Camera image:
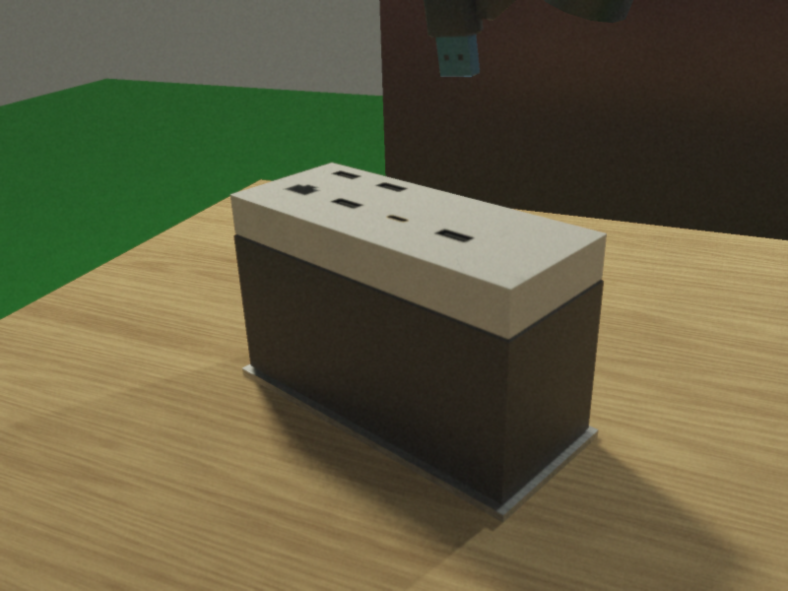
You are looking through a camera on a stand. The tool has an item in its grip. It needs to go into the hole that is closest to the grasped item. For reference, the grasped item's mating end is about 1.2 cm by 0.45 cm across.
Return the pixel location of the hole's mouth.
[454, 235]
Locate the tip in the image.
[460, 74]
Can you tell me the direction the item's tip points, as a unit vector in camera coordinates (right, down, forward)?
[0.15, 0.88, 0.45]
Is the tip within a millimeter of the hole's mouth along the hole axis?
No
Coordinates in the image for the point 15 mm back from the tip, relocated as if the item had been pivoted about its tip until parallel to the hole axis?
[460, 23]
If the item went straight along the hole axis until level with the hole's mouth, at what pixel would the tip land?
[458, 233]
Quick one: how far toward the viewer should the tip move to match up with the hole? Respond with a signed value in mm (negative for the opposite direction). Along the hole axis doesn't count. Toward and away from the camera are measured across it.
2
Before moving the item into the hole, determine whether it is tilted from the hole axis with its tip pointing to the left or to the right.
Right
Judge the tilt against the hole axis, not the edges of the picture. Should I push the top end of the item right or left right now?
Right
